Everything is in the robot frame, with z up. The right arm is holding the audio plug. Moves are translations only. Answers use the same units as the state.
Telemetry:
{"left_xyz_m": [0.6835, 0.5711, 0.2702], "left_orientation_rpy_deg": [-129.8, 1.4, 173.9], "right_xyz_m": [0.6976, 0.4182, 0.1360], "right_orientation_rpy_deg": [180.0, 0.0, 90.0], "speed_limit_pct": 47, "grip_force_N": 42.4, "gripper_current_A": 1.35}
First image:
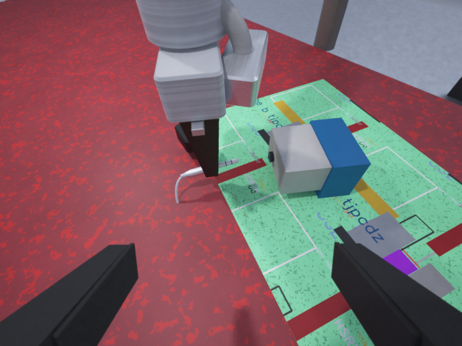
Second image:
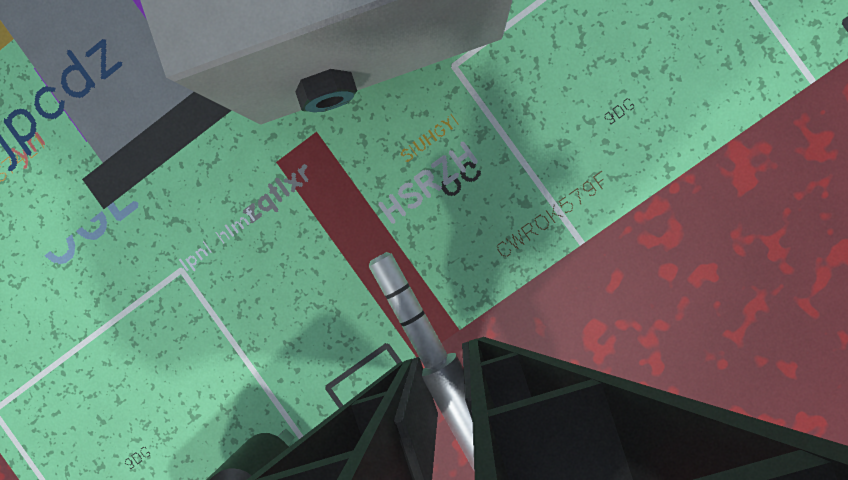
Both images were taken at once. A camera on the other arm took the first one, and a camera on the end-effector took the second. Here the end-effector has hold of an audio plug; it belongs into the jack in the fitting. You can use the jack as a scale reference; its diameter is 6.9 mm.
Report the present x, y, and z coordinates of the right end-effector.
[0.6976, 0.4182, 0.1360]
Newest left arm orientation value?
[-129.8, 1.4, 173.9]
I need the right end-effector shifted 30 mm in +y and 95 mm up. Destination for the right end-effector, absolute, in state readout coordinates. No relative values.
[0.6976, 0.4482, 0.2310]
